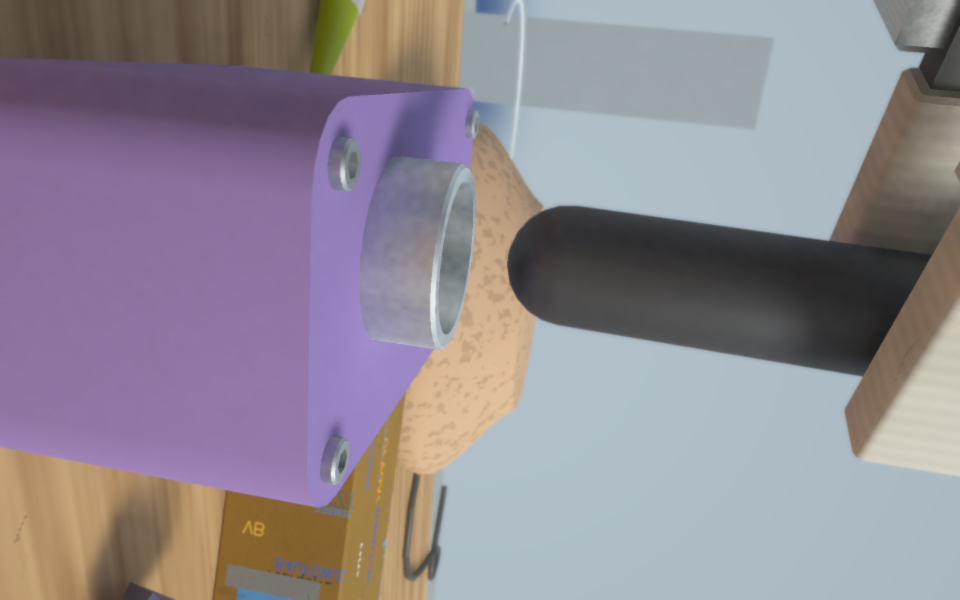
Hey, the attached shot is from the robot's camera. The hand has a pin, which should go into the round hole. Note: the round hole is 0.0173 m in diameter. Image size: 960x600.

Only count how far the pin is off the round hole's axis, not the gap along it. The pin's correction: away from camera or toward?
Toward the camera.
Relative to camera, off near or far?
Far
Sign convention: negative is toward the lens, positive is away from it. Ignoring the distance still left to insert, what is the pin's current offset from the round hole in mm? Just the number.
1.1
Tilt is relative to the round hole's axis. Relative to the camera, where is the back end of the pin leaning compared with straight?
Toward the camera
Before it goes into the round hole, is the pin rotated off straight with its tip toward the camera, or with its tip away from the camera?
It's rotated with its tip away from the camera.
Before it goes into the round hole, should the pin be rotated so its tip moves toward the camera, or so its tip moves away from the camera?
It should be rotated so its tip moves toward the camera.
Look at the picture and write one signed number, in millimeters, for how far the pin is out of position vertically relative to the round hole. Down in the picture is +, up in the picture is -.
-0.9 mm
